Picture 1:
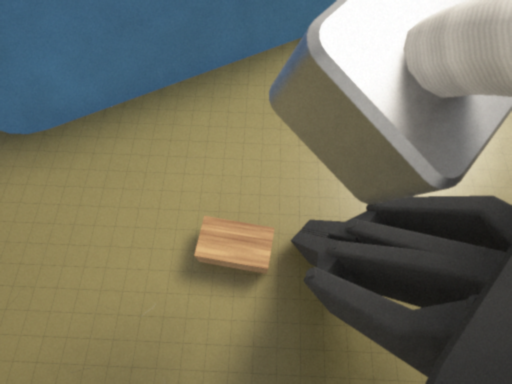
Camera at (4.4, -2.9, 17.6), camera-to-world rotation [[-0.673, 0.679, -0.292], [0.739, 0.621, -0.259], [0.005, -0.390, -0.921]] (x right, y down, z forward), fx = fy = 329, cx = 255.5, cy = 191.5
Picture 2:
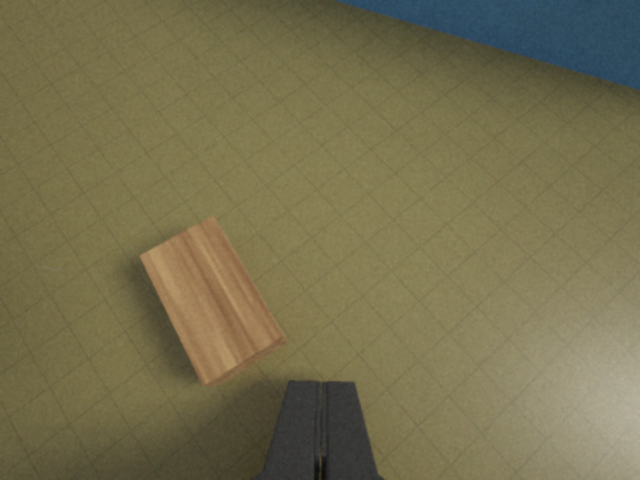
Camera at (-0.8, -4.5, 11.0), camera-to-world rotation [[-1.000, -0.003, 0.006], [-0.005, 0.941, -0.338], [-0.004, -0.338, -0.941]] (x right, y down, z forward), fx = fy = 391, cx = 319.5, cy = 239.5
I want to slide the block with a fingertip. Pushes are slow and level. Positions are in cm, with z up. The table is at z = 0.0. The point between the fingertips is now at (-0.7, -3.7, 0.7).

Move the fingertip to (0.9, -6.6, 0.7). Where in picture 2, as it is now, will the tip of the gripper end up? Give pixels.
(260, 296)

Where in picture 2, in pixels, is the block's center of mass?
(216, 300)

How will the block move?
It slides, and turns counterclockwise by about 30° (seen from above).

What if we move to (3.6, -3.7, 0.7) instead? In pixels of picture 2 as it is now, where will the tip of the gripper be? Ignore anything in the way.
(141, 412)

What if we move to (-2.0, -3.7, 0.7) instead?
(372, 413)
